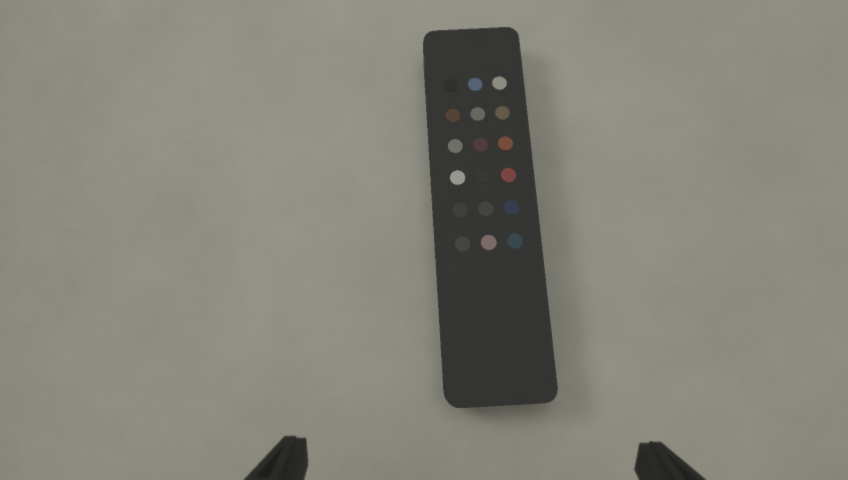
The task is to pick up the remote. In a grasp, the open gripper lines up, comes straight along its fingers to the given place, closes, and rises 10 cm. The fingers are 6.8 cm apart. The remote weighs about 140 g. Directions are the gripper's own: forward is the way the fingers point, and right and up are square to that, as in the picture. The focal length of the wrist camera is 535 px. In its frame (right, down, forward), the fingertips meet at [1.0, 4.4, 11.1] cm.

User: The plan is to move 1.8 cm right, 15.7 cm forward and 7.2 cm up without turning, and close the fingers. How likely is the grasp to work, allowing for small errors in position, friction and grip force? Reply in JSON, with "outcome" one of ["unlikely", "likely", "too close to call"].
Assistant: {"outcome": "unlikely"}

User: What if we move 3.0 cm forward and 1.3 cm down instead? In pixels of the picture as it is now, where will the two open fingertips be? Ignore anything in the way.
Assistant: [335, 406] and [587, 410]

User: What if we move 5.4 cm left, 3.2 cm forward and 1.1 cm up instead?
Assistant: [123, 320] and [387, 324]

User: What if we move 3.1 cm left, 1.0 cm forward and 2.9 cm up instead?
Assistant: [160, 298] and [490, 303]
